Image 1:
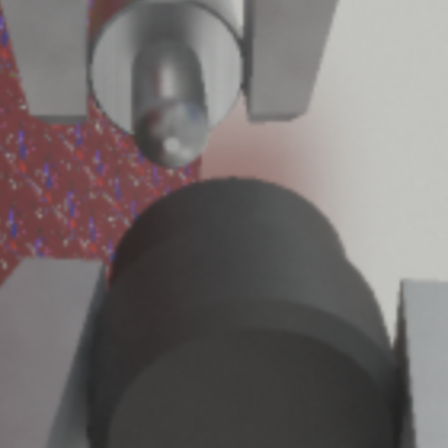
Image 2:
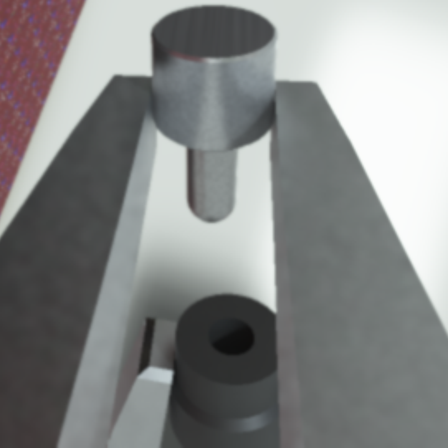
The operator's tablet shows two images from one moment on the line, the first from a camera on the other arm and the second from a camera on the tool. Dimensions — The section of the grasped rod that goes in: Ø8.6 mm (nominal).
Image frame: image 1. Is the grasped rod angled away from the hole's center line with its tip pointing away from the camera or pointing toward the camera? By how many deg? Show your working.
Tip at (172, 145)
30 mm back along its center line: (164, 43)
If it were straight, that would be at (164, 43)
The difference has a component of 0.0 px away from the camera
At about 7.49 px/mm, that's 0.0 / 7.49 = 0.0 mm
Its rear end leans asin(0.0 / 30) = 0° that way
So: 0°
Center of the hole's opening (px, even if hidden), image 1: (228, 284)
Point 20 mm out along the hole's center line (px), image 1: (215, 183)
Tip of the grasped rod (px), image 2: (211, 216)
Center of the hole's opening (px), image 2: (231, 336)
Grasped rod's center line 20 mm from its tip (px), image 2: (212, 119)
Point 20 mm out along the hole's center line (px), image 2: (234, 257)
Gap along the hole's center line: 29.2 mm
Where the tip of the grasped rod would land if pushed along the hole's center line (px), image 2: (209, 334)
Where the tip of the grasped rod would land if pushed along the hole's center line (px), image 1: (182, 284)
